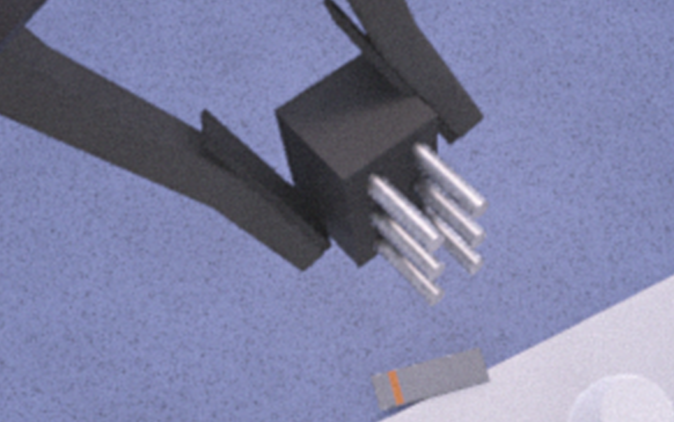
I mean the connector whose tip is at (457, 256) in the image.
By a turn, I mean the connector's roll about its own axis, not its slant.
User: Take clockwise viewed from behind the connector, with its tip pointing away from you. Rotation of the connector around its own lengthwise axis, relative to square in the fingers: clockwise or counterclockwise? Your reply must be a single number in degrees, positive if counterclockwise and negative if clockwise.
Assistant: 27

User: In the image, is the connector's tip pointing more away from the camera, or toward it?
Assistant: Toward

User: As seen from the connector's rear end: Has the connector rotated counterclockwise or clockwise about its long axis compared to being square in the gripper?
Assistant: Counterclockwise

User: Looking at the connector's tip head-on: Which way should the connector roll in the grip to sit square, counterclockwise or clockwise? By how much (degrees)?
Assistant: 27 degrees counterclockwise
